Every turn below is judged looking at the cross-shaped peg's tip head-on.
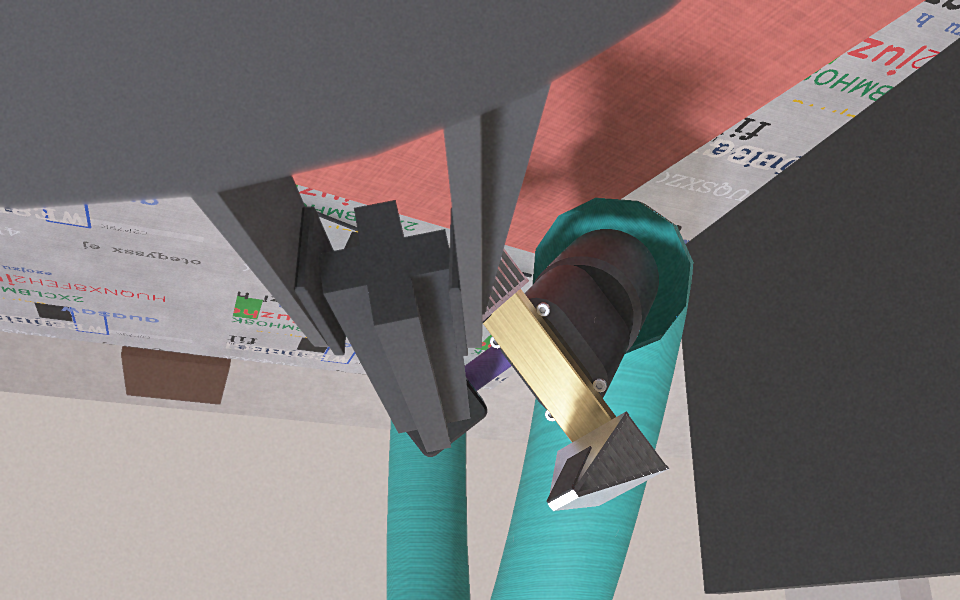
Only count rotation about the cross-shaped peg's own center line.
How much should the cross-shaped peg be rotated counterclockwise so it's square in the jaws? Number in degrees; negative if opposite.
13

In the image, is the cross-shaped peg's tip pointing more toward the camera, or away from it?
away

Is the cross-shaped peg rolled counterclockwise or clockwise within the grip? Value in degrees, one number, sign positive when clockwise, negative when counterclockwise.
13
